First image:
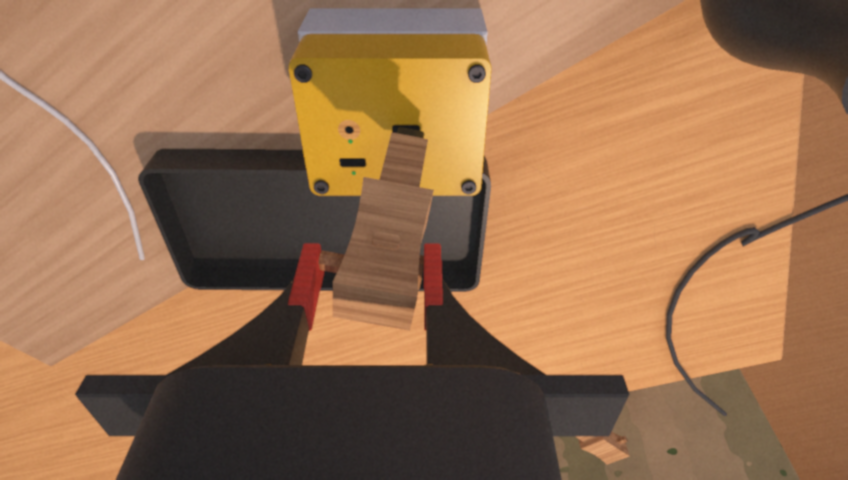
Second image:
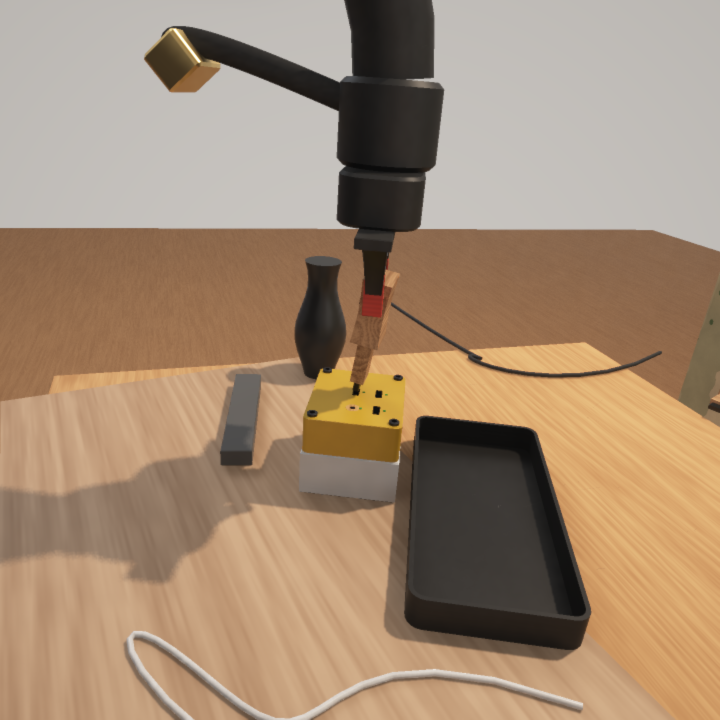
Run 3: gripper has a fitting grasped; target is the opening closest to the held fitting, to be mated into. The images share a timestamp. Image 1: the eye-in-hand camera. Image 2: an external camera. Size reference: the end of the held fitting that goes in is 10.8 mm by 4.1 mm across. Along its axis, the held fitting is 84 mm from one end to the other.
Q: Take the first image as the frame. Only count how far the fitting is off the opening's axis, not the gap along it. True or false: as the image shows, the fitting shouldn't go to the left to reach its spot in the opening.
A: False

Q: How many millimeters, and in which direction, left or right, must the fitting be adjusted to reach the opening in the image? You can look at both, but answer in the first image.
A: 2.0 mm, left

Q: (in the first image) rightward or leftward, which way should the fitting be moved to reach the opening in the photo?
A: leftward

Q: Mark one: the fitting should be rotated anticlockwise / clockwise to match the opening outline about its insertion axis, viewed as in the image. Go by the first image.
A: anticlockwise

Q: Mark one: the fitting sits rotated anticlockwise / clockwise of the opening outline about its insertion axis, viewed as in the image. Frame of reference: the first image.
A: clockwise

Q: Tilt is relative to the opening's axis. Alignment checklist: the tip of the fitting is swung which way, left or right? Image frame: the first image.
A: right

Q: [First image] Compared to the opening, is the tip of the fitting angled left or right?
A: Right.

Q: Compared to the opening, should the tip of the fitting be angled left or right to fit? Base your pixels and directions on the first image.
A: Left.

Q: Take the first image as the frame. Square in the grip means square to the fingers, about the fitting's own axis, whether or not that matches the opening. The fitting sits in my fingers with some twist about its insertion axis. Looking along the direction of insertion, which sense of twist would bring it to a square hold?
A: Counterclockwise

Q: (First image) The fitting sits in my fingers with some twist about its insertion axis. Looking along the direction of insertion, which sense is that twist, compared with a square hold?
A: Clockwise

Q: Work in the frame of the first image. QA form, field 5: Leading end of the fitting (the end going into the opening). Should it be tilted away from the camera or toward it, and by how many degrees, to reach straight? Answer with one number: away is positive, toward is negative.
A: 8°

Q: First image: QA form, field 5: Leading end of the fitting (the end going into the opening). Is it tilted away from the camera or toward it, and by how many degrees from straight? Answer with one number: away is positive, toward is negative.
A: -8°
